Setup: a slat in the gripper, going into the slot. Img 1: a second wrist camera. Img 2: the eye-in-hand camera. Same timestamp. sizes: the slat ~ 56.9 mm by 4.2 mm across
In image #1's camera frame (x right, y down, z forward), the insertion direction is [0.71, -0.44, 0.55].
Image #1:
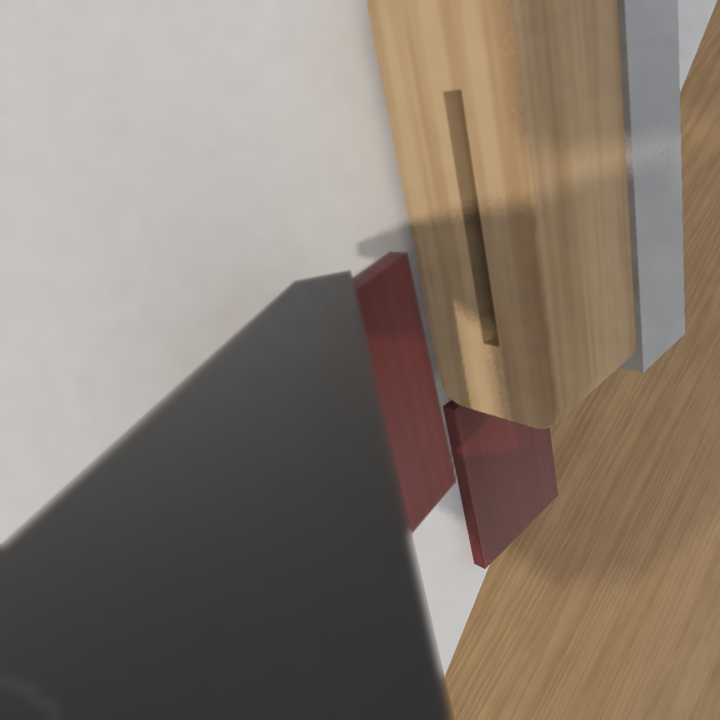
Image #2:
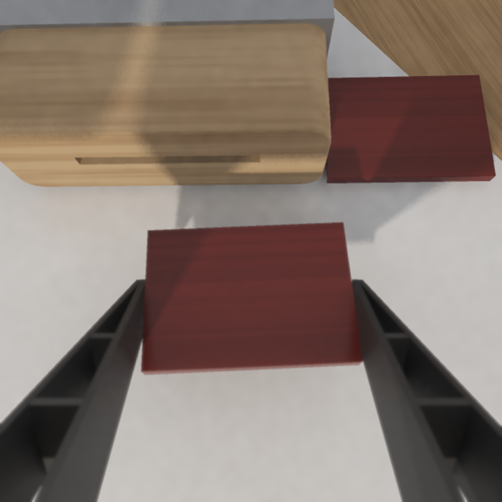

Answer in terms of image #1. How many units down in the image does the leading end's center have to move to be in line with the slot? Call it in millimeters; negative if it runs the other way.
-22

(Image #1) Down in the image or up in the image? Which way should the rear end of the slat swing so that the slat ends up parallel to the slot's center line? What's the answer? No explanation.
Up

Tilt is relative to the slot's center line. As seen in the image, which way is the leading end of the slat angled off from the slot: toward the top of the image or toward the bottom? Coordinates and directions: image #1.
top

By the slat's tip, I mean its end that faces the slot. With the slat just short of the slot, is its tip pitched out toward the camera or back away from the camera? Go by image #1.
Back away from the camera

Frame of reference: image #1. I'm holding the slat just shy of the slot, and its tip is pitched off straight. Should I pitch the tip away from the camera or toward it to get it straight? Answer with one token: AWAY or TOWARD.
TOWARD

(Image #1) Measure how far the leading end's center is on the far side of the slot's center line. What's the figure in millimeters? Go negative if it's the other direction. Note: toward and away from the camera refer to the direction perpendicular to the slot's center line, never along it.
11

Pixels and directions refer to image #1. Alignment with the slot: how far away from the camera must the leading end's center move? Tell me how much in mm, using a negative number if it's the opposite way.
-11

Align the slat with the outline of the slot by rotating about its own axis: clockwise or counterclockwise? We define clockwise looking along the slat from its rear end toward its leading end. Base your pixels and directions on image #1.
Counterclockwise

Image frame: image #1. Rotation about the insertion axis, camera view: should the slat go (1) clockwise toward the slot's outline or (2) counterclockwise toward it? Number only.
2
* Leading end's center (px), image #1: (426, 375)
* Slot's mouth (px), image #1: (473, 228)
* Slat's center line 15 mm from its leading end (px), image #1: (385, 414)
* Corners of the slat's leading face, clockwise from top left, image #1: (390, 251), (408, 252), (456, 481), (441, 476)
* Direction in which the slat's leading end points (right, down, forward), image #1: [0.61, -0.50, 0.62]
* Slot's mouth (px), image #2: (168, 159)
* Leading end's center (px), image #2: (245, 229)
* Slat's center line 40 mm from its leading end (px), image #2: (252, 366)
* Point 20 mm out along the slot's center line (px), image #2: (164, 220)
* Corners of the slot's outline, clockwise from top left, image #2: (74, 157), (260, 155), (260, 162), (79, 164)
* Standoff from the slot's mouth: 23 mm
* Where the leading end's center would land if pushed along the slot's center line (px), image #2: (246, 157)
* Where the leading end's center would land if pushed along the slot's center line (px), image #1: (492, 329)

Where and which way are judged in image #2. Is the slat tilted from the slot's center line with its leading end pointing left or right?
Left

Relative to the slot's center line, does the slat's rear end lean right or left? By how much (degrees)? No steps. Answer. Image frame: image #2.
Right, 1.8°
